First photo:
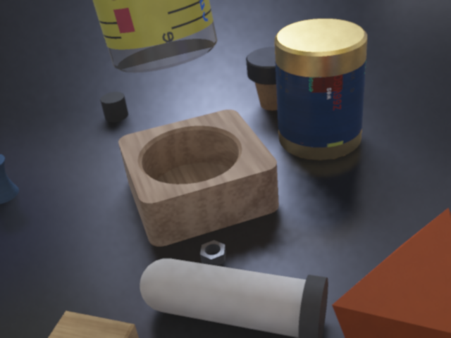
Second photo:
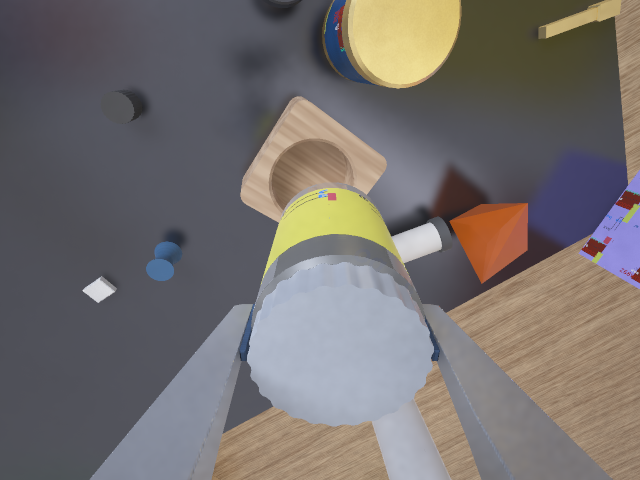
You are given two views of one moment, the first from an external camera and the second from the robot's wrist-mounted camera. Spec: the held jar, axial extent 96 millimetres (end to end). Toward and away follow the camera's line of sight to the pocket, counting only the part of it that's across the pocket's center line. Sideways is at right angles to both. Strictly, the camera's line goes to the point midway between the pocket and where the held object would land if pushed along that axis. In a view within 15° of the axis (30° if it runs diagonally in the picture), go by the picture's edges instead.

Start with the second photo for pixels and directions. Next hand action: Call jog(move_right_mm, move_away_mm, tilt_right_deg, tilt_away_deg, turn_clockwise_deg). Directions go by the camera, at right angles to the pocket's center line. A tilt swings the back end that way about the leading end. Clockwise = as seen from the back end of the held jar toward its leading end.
jog(2.6, -5.5, 8, 6, 0)
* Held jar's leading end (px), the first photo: (166, 54)
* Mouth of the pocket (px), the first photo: (189, 152)
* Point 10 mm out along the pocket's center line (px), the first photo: (187, 138)
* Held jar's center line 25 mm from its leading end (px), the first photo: (153, 7)
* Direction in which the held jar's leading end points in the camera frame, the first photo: [0.20, 0.87, 0.46]
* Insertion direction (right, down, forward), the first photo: [0.10, 0.81, 0.57]
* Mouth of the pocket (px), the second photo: (313, 184)
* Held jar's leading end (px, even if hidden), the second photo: (330, 231)
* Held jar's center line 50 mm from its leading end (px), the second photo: (334, 279)
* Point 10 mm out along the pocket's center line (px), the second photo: (315, 188)
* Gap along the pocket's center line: 66.2 mm
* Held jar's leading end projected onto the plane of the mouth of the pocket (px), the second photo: (313, 192)
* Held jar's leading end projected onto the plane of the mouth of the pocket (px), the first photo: (183, 157)
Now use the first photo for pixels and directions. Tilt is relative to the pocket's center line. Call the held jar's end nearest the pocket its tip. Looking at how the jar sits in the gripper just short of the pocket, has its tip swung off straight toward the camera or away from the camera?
Its tip has swung 8° toward the camera.
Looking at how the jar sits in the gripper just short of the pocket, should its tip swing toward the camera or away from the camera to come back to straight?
Its tip should swing 8° away from the camera.
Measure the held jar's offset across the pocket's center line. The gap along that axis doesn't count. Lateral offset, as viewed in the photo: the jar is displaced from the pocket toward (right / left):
Left
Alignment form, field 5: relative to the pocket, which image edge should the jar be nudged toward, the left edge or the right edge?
Right edge
